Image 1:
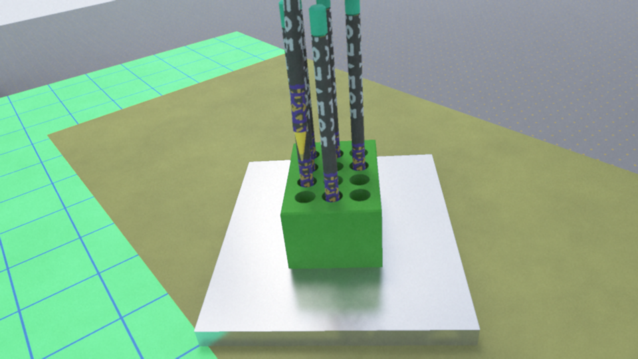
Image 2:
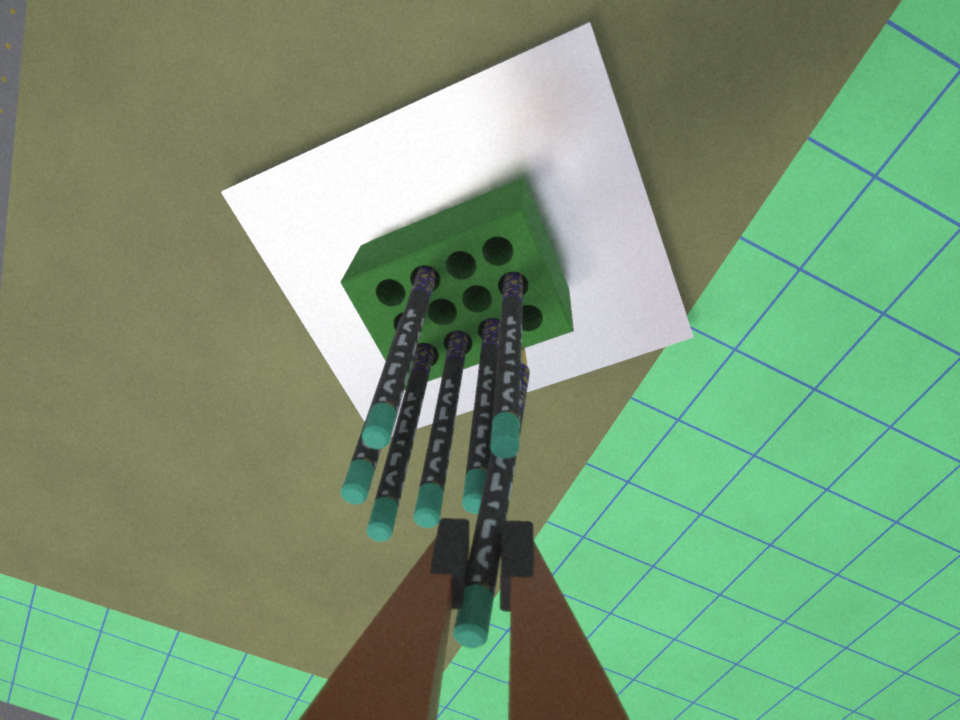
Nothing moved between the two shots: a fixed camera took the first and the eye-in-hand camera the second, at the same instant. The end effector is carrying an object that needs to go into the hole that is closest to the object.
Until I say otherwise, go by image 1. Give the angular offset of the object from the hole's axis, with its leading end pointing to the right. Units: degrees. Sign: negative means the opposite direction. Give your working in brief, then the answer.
Leading end at (302, 160)
50 mm back along its center line: (295, 66)
If it were straight, that would be at (291, 69)
The difference has a component of 4.7 px to the right
At about 2.13 px/mm, that's 4.7 / 2.13 = 2.2 mm
Its tail end leans asin(2.2 / 50) = 3° that way, so its leading end points to the left
So: -3

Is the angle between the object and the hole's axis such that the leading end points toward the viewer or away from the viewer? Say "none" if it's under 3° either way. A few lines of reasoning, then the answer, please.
If it were straight, the object would be seen about 59° from end-on
It's seen about 63° from end-on
Its tail end leans 63 - 59 = 4° away from the viewer, so its leading end points toward the viewer
So: toward

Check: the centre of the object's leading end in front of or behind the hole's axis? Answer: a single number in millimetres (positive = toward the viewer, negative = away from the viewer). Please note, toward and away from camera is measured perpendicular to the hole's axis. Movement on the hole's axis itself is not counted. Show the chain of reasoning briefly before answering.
Image 1: leading end at (302, 160), hole at (305, 196)
Image 2: leading end at (523, 346), hole at (527, 318)
Let g be the gap along the axis, d the offset away from image 1's camera, and s the offset to the right in image 1
s ≈ 0.7 mm
In image 1 it looks 19.0 mm out along the axis: 0.82 g + 0.58 d = 19.0
In image 2 it looks -1.4 mm across the axis (right is positive): -0.86 d - 0.51 s = -1.4
Solving: g = 22.3 mm, d = 1.2 mm
So: -1.2

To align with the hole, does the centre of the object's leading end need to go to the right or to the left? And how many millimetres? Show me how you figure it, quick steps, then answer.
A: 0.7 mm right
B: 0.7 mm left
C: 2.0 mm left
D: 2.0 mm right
Leading end at (302, 160), hole at (305, 196)
Gap along the axis ≈ 22.4 mm
Pushed straight in, it lands at (306, 195)
Its miss has a component of 1.3 px to the right
Scale that way ≈ 1.82 px/mm
Offset = 1.3 / 1.82 = 0.7 mm
So: B
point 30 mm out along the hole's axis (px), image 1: (299, 149)
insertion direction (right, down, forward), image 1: [0.09, 0.83, 0.55]
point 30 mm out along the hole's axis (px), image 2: (527, 357)
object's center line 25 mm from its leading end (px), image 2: (517, 383)
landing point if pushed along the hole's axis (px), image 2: (524, 318)
